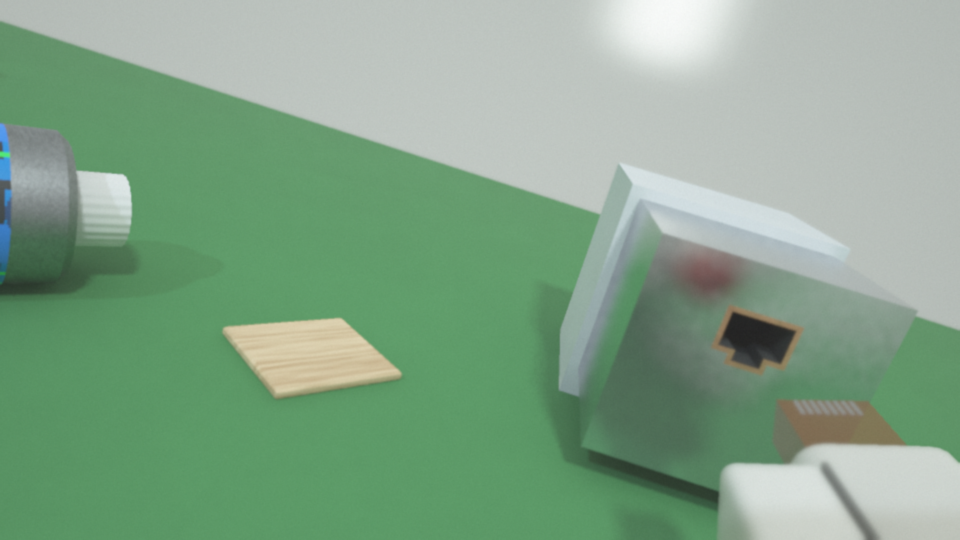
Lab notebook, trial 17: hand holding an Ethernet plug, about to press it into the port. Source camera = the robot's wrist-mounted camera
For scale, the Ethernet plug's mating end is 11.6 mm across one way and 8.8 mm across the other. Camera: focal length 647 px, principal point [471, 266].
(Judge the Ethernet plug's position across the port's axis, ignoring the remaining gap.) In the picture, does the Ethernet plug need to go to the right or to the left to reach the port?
It needs to go to the right.
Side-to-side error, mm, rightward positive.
-0.9 mm
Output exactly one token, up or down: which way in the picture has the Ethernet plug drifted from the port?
up
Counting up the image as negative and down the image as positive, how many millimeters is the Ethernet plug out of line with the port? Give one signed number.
-1.0 mm
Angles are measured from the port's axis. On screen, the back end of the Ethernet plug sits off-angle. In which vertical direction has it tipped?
Down
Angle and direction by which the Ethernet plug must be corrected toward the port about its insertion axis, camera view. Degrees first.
18.8° clockwise
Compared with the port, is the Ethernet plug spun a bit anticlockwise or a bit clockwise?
anticlockwise
